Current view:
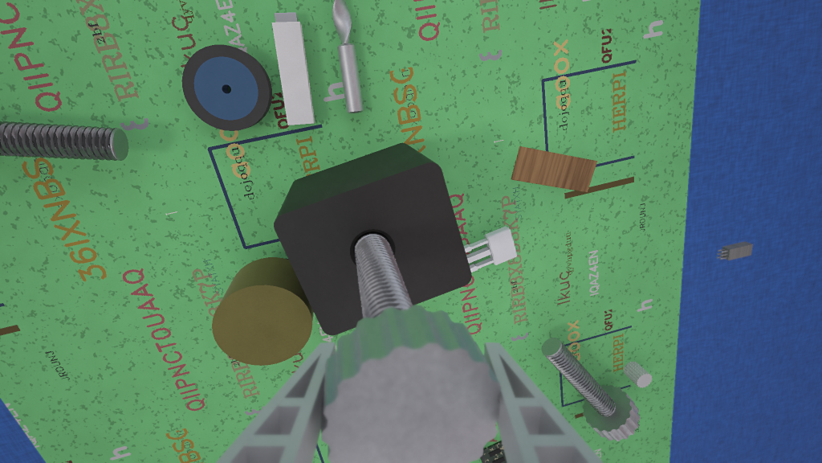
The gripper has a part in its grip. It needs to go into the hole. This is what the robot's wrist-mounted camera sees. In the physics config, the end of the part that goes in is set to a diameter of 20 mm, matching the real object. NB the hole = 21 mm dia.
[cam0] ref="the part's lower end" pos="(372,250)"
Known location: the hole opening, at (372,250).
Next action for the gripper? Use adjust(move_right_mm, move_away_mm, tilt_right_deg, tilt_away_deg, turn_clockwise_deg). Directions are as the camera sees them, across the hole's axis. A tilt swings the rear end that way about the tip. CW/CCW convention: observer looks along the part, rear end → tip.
adjust(0.1, 0.5, 0, 0, 0)
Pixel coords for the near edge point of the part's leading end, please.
(368,235)
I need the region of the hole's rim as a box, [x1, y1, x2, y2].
[353, 232, 391, 268]
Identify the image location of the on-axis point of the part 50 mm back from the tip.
(383,292)
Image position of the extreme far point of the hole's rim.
(377,267)
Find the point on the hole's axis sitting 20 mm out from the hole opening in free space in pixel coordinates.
(376,265)
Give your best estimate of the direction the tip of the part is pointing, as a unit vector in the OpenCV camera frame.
[-0.18, -0.32, 0.93]
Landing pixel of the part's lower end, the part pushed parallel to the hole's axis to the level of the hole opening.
(372,250)
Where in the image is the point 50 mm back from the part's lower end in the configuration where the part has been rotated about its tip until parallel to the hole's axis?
(383,292)
